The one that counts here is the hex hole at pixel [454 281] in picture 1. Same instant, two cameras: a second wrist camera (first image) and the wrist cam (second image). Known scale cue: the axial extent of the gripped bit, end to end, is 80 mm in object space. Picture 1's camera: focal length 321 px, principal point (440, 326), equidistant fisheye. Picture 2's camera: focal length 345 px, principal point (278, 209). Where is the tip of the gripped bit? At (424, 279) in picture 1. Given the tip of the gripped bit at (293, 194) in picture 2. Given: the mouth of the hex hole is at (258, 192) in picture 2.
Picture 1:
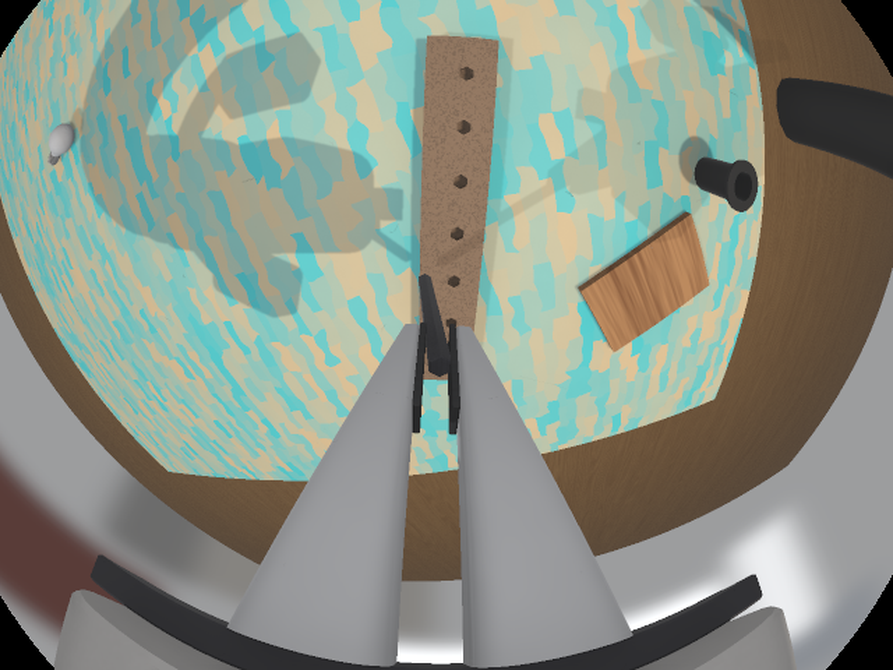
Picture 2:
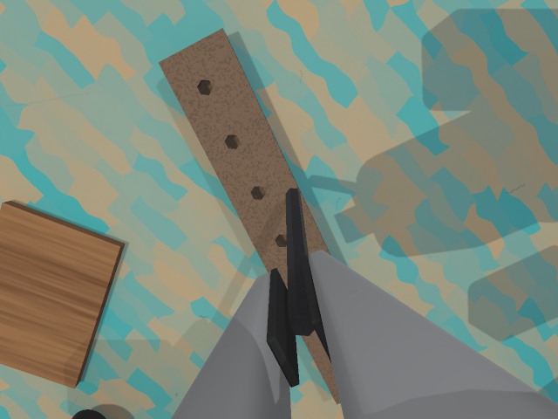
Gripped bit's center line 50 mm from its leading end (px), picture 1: (431, 320)
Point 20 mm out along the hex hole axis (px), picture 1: (455, 300)
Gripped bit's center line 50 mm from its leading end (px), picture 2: (297, 255)
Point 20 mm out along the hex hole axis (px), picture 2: (255, 201)
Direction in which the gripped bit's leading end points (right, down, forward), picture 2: [0.01, -0.40, 0.92]
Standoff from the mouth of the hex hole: 11.2 mm
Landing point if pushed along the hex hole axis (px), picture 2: (292, 189)
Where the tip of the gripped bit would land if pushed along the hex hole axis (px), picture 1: (425, 270)

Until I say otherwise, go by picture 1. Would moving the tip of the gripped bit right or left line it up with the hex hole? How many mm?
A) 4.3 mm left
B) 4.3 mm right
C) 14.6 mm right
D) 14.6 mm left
C

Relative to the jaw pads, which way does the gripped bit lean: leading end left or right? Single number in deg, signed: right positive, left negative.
-5

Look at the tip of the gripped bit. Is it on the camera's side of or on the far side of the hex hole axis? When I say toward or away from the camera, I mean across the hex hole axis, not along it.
Camera's side

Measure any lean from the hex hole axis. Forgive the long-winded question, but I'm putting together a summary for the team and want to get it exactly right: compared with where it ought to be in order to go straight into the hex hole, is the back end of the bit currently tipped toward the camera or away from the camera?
Toward

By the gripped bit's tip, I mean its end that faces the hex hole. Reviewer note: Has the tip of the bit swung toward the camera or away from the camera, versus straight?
The tip has swung 9° away from the camera.

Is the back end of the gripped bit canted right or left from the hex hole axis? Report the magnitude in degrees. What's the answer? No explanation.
Right, 6°

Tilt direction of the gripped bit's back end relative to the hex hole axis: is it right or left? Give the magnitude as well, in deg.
Right, 6°
